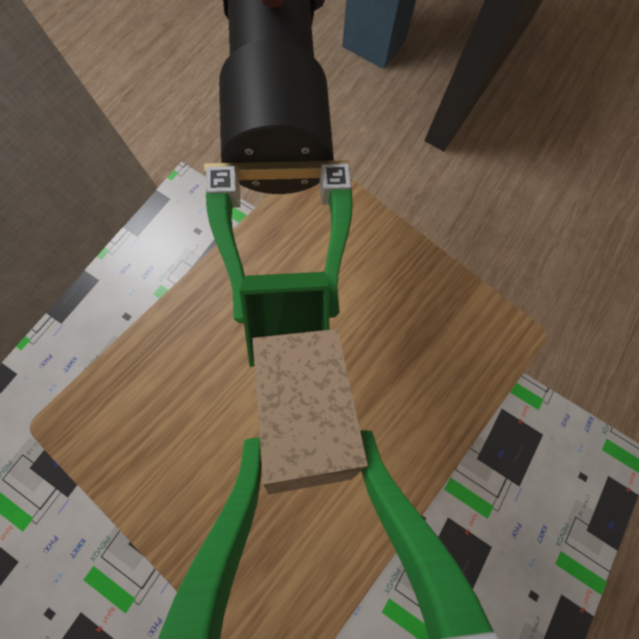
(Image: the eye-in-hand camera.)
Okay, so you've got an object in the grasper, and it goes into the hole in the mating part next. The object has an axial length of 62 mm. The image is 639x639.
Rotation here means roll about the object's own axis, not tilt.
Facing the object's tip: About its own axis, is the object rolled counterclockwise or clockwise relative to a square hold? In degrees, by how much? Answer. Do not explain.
2° counterclockwise
